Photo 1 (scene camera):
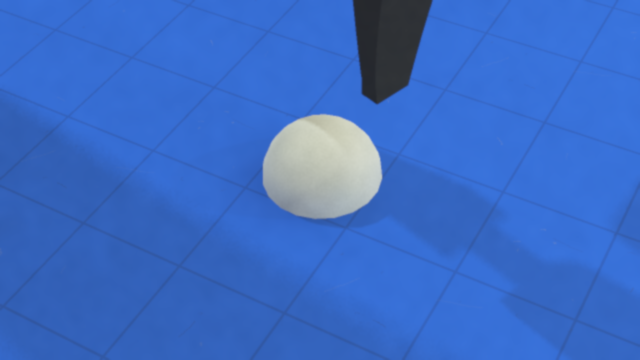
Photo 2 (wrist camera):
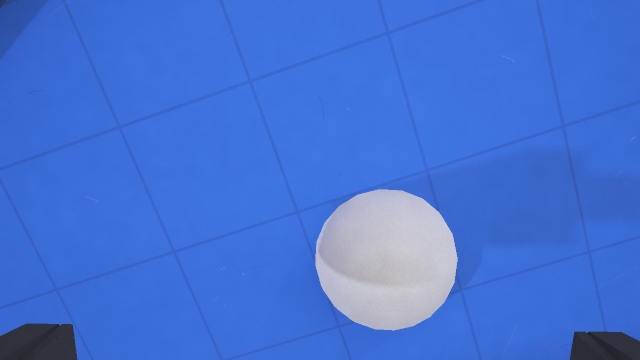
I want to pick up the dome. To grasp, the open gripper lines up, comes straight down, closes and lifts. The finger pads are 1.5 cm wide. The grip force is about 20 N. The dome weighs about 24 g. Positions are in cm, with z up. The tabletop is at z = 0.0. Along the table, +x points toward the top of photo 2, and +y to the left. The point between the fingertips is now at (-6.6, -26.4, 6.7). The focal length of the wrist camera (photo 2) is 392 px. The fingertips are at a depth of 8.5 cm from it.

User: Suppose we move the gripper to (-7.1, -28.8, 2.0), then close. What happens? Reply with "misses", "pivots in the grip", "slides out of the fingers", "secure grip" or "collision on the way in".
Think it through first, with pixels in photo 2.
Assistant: Open fingertips: (236, 279) and (552, 283)
Their height above the table: 2.0 cm
Way in: clear.
The fingers overlap it by 0.6 cm from their tips.
They meet a corner or a slope.
That's too steep for friction to hold.
Answer: slides out of the fingers
